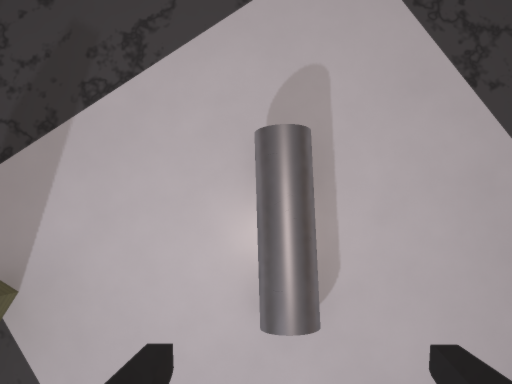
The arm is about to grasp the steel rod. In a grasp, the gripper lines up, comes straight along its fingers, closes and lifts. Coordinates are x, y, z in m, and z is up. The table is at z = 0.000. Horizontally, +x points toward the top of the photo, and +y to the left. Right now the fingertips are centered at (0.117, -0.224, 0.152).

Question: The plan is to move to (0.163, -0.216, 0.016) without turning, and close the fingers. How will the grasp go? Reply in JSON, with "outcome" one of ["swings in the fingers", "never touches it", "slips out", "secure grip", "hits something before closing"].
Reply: {"outcome": "secure grip"}

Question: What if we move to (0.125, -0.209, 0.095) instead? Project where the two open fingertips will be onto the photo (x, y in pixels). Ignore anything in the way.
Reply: (172, 293) and (335, 293)

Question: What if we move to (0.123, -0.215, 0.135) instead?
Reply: (161, 319) and (378, 320)

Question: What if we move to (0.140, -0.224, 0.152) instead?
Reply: (175, 269) and (424, 269)

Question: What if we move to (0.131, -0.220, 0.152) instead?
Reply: (162, 303) and (414, 303)

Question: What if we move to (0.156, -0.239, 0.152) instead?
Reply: (229, 215) and (476, 214)

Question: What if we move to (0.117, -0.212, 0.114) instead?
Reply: (168, 323) and (354, 323)
